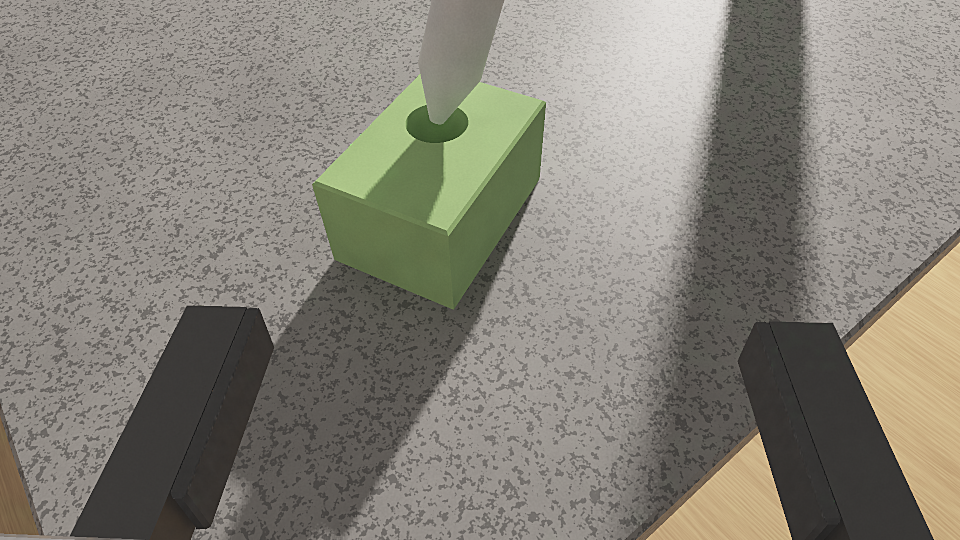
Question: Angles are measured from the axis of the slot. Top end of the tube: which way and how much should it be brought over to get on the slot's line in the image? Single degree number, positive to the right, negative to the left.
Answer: -17°

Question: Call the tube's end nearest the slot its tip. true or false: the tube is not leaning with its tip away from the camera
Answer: true

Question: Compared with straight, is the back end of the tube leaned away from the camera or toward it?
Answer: Away from the camera
